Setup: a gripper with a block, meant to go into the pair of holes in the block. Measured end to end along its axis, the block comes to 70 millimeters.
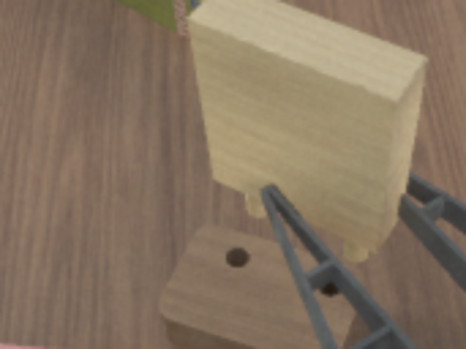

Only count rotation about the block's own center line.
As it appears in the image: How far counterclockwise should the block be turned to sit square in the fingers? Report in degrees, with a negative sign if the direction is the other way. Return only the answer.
-26
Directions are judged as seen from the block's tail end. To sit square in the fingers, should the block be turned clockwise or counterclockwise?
Clockwise
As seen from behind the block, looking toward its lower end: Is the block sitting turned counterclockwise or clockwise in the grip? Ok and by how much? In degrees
26 deg counterclockwise
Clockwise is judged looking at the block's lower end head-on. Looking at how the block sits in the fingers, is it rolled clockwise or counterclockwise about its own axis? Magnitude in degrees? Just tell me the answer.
26 deg clockwise
